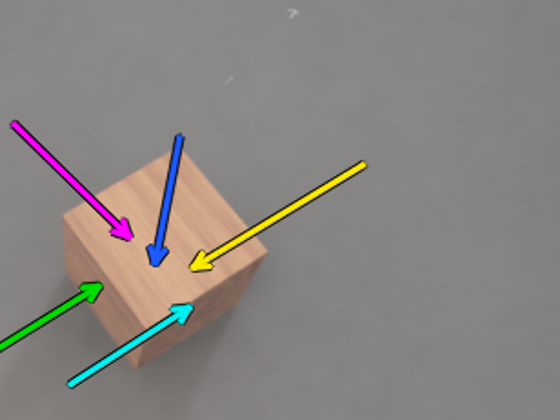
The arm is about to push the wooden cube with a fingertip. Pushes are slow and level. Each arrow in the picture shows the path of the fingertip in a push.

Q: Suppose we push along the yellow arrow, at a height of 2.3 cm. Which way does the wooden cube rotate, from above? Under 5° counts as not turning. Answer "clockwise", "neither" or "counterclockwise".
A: clockwise

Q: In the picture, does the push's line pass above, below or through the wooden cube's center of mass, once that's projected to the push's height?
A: Below it

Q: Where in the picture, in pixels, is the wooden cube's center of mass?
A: [156, 263]

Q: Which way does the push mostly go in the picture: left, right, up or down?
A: left

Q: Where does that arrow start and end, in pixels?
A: From [363, 164] to [193, 267]
